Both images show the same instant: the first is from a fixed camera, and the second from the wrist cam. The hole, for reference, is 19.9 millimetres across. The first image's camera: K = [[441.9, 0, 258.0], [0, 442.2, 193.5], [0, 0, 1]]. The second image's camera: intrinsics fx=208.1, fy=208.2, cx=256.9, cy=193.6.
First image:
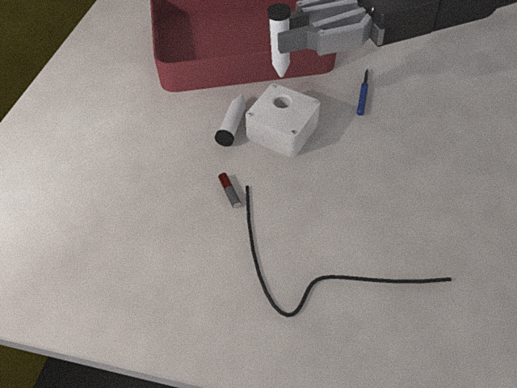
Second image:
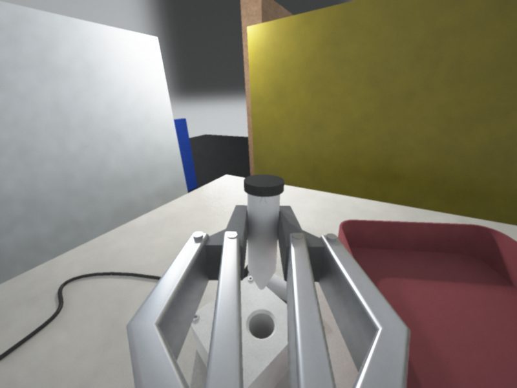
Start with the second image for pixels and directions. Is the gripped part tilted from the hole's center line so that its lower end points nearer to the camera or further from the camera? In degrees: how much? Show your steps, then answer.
If it were straight, the gripped part would be seen about 41° from end-on
It's seen about 44° from end-on
Its upper end leans 44 - 41 = 3° further from the camera, so its lower end points nearer to the camera
=> Nearer, 3°

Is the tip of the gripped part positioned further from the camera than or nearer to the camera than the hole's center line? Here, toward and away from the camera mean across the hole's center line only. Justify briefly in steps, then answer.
The second image: lower end at [261, 286], hole at [261, 323]
The first image: lower end at [281, 75], hole at [282, 101]
Let g be the gap along the axis, d the offset away from the second image's camera, and s the offset to the right in the second image
s ≈ 1.2 mm
In the second image it looks 21.7 mm out along the axis: 0.55 g + 0.83 d = 21.7
In the first image it looks 27.5 mm out along the axis: 0.74 g - 0.27 d + 0.62 s = 27.5
Solving: g = 36.8 mm, d = 1.8 mm
=> Further

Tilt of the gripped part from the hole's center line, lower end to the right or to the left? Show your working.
Lower end at [261, 286]
50 mm back along its center line: [262, 224]
If it were straight, that would be at [258, 226]
The difference has a component of 4.3 px to the right
At about 1.65 px/mm, that's 4.3 / 1.65 = 2.6 mm
Its upper end leans asin(2.6 / 50) = 3° that way, so its lower end points to the left
=> Left
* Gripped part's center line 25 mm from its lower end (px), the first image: [280, 56]
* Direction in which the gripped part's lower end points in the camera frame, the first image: [0.07, 0.61, 0.79]
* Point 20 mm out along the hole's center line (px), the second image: [260, 305]
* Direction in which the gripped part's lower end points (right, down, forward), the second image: [-0.01, 0.93, 0.37]
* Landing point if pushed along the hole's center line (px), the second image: [263, 321]
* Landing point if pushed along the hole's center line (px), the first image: [280, 100]

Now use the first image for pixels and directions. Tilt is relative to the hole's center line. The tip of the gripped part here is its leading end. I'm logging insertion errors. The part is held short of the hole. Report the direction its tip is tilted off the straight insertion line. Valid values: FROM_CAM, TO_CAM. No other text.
TO_CAM

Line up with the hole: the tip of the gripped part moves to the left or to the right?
Right

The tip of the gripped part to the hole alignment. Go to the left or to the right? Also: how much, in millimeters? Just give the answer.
Right, 2.1 mm
